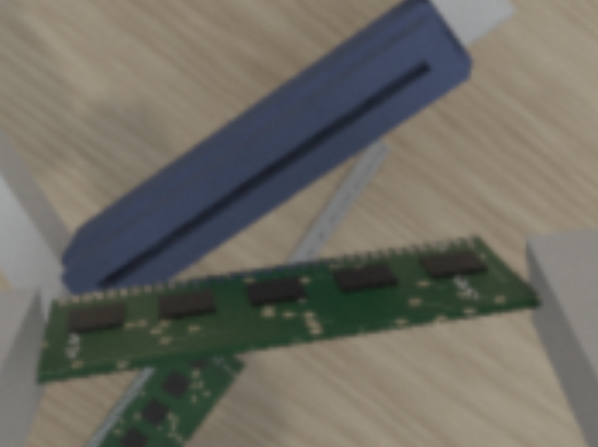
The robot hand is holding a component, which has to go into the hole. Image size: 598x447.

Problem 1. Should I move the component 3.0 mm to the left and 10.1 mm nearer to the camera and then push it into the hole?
Not yet. Tilt the component's back end 7° to the left and 6° further from the camera, pivoting on its leading end. Turn it 29° anticlockwise, as seen from its back end. Then make that move, and guide it straight in.
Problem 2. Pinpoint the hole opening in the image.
(258, 180)
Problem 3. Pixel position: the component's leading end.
(266, 271)
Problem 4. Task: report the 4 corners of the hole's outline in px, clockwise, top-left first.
(98, 281), (420, 61), (428, 72), (106, 291)
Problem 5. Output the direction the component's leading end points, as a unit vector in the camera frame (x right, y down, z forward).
[-0.06, -0.16, 0.99]
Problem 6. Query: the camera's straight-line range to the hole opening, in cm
21.2 cm
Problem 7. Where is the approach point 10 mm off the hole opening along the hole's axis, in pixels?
(256, 198)
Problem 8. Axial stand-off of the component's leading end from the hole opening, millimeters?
16.7 mm
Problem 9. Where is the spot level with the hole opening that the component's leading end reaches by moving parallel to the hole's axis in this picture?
(269, 235)
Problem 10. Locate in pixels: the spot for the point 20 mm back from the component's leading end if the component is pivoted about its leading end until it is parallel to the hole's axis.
(262, 322)
